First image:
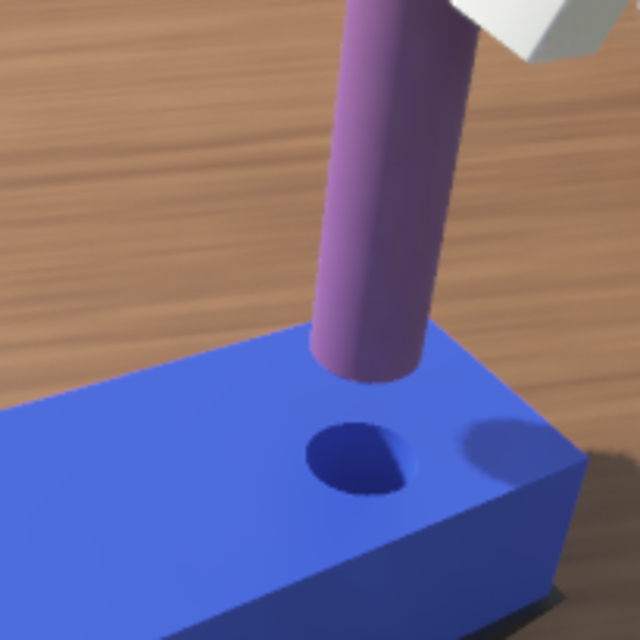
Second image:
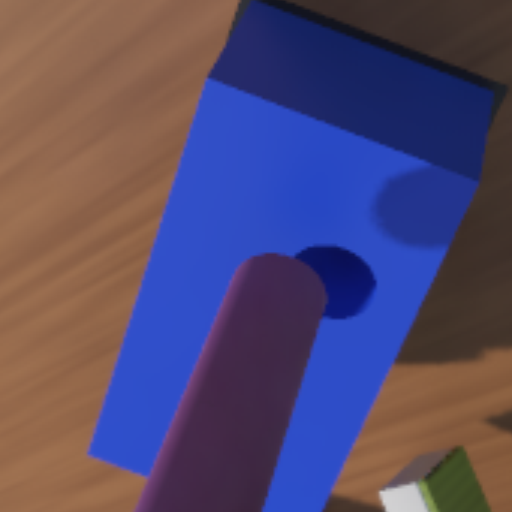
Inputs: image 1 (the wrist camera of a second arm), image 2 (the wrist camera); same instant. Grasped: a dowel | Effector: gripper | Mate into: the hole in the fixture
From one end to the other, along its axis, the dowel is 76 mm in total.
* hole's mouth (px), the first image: (362, 458)
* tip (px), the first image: (365, 355)
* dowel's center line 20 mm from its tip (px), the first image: (385, 214)
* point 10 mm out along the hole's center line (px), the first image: (371, 395)
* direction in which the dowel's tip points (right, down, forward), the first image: [-0.19, 0.75, 0.63]
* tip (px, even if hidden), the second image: (280, 288)
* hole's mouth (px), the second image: (330, 282)
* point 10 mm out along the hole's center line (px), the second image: (317, 325)
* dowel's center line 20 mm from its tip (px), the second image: (245, 386)
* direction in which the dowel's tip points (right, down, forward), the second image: [0.17, -0.47, 0.87]
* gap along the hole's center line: 10.0 mm
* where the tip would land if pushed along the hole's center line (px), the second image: (295, 246)
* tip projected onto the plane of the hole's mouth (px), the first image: (356, 417)

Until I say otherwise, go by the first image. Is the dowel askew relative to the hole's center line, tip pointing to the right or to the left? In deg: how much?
0.0°

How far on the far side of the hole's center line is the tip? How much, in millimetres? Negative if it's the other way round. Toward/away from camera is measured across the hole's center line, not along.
8.0

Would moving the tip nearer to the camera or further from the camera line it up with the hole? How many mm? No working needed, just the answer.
nearer, 8.0 mm

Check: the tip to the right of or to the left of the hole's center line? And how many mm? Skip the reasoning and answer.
left, 1.5 mm

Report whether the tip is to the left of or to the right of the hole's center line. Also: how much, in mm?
left, 1.5 mm

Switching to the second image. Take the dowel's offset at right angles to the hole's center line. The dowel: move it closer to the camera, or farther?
Farther

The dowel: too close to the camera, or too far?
Too close
